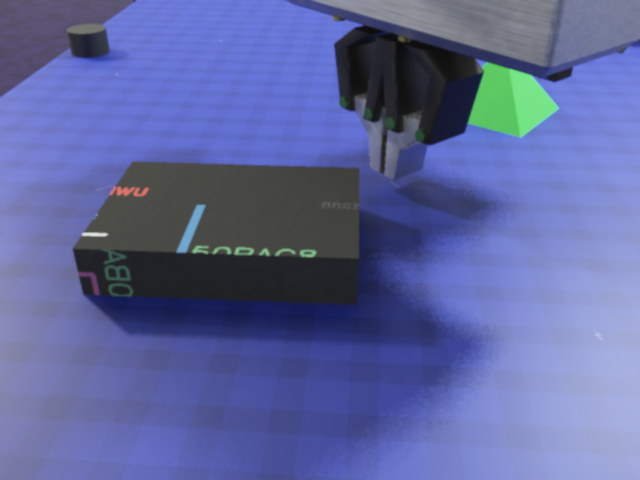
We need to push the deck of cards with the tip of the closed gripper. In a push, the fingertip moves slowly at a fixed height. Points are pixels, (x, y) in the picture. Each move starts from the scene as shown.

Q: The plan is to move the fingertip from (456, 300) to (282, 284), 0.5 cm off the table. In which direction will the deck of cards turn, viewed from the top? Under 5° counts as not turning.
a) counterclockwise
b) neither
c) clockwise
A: c

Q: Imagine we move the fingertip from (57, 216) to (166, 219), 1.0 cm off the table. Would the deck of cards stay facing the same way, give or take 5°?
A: Yes.

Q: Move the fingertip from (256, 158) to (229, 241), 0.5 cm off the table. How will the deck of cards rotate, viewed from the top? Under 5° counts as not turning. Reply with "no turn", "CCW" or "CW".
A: no turn

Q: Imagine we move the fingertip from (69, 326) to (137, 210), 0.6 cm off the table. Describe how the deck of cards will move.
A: It slides, and turns clockwise by about 45° (seen from above).

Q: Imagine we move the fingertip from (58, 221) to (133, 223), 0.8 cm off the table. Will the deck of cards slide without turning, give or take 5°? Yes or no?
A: Yes

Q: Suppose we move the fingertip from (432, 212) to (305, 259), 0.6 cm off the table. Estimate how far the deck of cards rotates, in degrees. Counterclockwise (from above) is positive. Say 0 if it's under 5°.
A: -21

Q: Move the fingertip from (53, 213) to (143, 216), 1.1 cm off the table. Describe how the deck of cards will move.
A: It slides along with almost no turn.

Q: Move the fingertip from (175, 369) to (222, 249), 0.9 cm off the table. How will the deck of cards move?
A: It slides along with almost no turn.

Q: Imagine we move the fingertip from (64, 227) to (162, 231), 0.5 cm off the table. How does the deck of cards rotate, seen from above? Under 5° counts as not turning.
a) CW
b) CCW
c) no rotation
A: c
